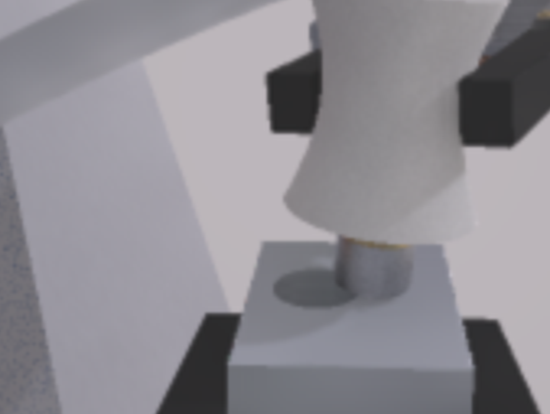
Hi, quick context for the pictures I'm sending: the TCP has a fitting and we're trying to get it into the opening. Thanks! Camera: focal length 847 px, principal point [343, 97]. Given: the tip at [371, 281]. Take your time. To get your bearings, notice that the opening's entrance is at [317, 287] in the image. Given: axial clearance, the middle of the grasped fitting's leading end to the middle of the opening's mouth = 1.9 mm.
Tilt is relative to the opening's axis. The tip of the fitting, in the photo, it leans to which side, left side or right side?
left
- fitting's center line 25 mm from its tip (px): [386, 157]
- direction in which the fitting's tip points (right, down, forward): [-0.11, 0.97, 0.21]
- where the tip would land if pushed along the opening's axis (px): [371, 290]
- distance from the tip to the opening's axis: 10.6 mm
